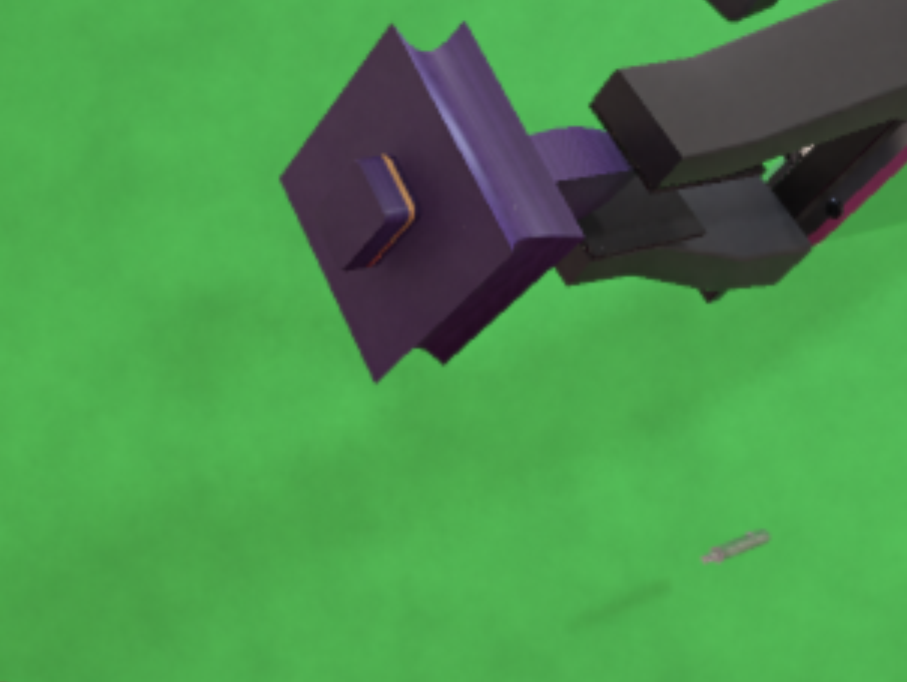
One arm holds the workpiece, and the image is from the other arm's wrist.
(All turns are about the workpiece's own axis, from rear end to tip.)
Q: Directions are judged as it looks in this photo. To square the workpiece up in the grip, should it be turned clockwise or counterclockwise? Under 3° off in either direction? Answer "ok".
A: counterclockwise

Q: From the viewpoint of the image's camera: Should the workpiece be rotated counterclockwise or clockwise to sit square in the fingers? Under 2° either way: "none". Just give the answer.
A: counterclockwise
